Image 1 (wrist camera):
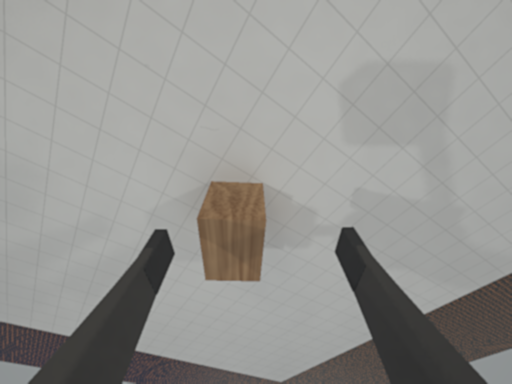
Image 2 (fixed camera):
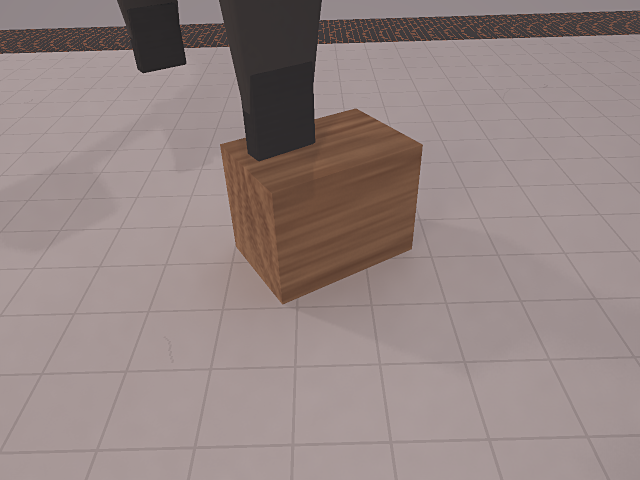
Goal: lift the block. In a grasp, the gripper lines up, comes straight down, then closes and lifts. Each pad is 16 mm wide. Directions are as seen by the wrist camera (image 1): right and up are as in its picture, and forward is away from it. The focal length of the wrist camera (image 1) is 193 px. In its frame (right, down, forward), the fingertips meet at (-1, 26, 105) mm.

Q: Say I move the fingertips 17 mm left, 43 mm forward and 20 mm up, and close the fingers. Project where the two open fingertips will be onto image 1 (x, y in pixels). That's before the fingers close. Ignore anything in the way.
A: (174, 201) and (292, 200)

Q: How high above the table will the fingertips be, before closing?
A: 24 mm

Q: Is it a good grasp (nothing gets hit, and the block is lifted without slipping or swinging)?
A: Yes

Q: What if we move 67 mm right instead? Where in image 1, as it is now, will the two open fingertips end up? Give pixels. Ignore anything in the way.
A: (295, 241) and (460, 239)

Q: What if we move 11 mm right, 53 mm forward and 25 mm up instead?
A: (213, 194) and (323, 193)

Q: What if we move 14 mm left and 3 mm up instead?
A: (146, 235) and (312, 233)
